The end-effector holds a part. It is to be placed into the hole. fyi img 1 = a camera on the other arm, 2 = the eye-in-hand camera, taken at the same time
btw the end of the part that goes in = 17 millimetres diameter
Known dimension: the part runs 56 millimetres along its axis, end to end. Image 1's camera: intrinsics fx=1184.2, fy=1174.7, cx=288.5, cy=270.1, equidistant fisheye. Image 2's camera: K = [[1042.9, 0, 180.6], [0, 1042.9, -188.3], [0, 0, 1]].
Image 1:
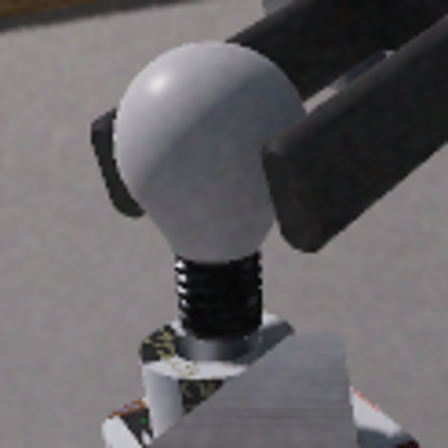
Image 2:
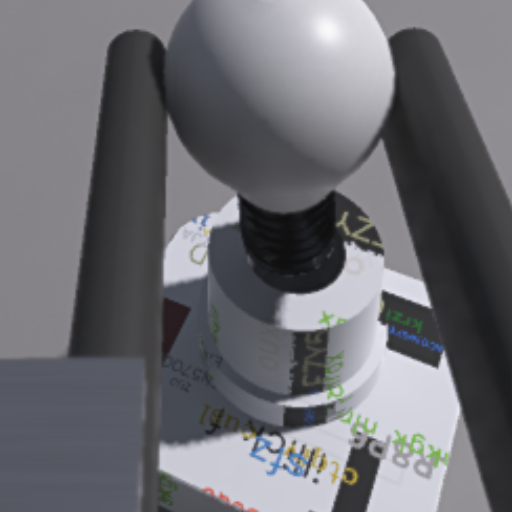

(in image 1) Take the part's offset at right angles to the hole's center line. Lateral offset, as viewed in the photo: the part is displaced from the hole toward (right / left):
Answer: Right

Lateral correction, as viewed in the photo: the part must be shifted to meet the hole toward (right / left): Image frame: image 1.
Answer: Left

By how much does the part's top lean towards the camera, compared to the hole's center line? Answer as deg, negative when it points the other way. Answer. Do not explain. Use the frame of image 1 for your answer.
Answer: 3

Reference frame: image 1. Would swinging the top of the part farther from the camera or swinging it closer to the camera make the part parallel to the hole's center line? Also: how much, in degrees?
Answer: Farther, 3°

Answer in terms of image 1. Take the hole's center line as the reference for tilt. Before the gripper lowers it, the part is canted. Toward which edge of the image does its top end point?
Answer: Right

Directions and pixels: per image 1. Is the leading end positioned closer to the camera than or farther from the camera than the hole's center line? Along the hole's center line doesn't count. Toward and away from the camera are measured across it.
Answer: Closer

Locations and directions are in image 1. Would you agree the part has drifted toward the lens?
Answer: Yes

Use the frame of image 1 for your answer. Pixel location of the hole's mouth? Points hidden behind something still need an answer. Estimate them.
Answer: [217, 342]

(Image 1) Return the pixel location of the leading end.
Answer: [221, 323]

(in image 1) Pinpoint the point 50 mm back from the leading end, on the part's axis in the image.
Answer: [208, 78]

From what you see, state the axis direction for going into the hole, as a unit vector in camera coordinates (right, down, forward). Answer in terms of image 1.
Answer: [0.10, 0.92, 0.37]

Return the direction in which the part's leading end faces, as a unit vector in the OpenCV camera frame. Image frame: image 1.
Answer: [0.02, 0.91, 0.41]

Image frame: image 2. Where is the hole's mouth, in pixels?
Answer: [295, 249]

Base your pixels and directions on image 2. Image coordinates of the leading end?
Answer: [288, 236]

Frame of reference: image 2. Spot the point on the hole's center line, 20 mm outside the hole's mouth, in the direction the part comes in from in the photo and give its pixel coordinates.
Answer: [300, 171]

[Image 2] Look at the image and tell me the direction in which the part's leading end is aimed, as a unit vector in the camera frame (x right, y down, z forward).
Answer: [0.10, 0.86, 0.51]

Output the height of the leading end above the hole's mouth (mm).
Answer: 4.3 mm

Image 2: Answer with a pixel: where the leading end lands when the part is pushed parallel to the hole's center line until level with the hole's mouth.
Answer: [287, 252]

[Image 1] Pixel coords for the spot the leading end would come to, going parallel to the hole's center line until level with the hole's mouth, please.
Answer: [224, 343]

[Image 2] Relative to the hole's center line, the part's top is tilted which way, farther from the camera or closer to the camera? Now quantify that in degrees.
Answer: Closer, 2°

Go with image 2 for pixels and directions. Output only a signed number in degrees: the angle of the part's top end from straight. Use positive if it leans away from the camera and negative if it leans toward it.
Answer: -2
